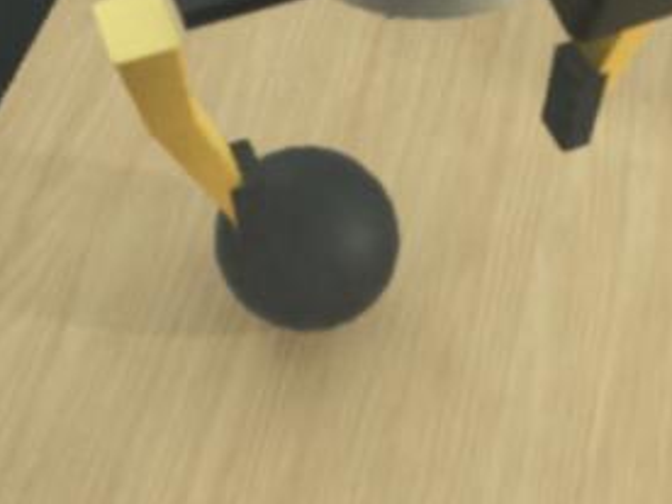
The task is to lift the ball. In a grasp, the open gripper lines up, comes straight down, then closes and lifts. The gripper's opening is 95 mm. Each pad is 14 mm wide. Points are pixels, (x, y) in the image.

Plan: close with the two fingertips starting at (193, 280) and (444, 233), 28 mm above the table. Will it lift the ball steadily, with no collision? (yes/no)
yes
